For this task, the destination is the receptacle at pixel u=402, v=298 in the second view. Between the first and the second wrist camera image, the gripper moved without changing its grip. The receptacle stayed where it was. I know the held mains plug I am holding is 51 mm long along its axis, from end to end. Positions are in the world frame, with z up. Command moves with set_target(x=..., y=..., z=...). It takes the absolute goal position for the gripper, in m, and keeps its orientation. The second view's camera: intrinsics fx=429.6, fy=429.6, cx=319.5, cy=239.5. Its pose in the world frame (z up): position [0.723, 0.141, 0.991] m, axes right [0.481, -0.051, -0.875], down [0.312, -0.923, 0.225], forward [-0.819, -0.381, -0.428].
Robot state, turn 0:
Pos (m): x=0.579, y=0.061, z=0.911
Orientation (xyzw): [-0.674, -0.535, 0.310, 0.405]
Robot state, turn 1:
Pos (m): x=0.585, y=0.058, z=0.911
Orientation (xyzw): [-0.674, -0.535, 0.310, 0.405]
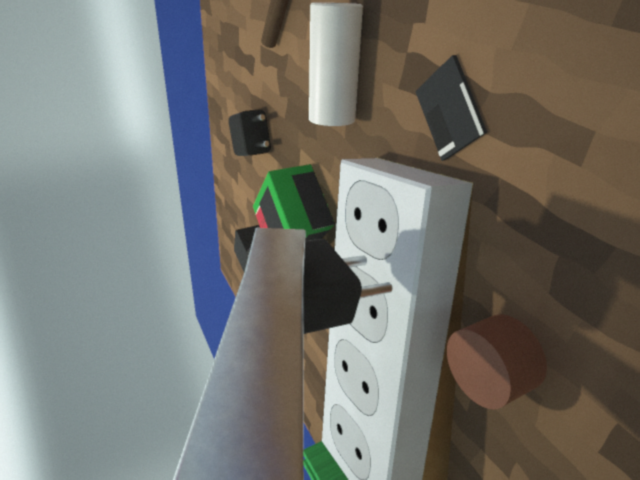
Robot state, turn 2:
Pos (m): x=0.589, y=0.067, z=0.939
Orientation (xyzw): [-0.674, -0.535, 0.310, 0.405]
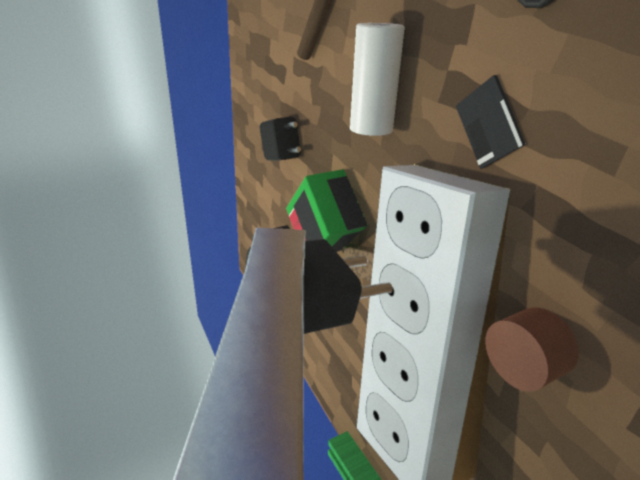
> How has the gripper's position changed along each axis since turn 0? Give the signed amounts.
x=0.010, y=0.006, z=0.028
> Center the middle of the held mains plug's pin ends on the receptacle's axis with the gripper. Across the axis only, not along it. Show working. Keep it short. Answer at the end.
Now at x=0.589, y=0.067, z=0.939
Move by x=-0.024, y=-0.030, z=0.004
x: 0.589 - 0.024 = 0.565
y: 0.067 - 0.030 = 0.037
z: 0.939 + 0.004 = 0.943
Final answer: set_target(x=0.565, y=0.037, z=0.943)
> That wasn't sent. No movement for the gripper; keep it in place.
set_target(x=0.589, y=0.067, z=0.939)
